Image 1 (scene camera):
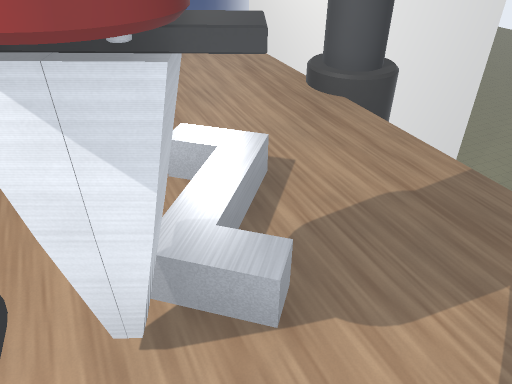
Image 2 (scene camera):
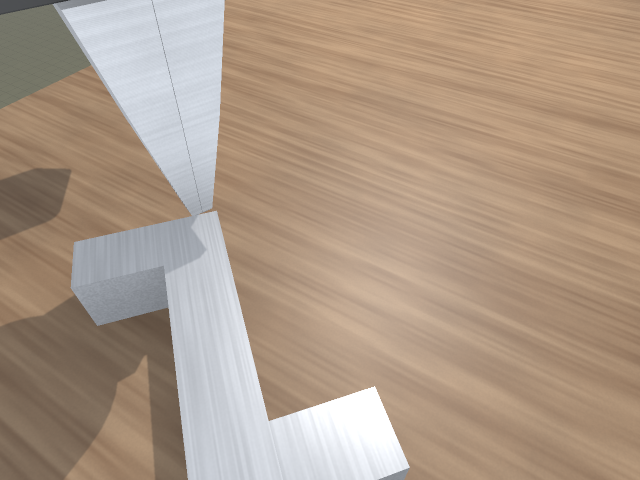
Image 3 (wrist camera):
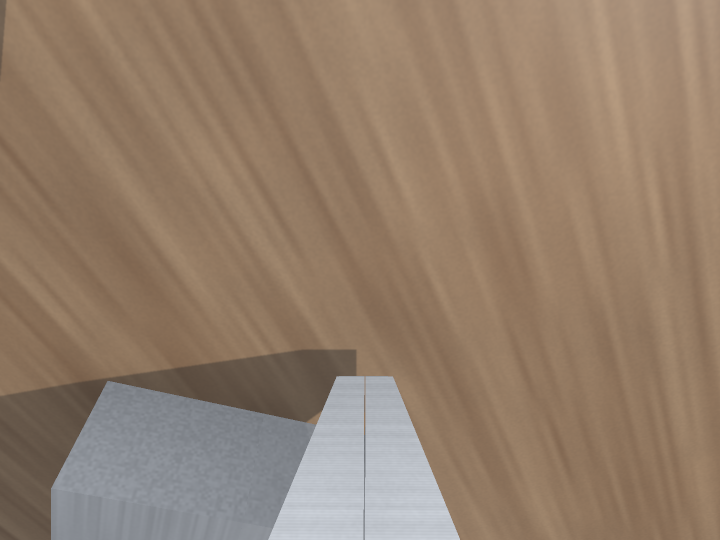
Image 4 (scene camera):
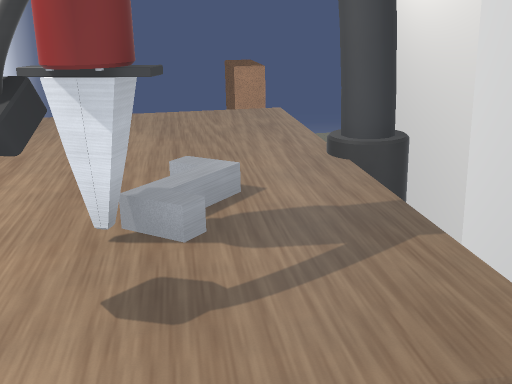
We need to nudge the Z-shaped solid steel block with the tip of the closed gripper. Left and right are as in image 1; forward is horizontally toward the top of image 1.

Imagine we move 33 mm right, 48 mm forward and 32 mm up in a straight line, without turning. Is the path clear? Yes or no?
No
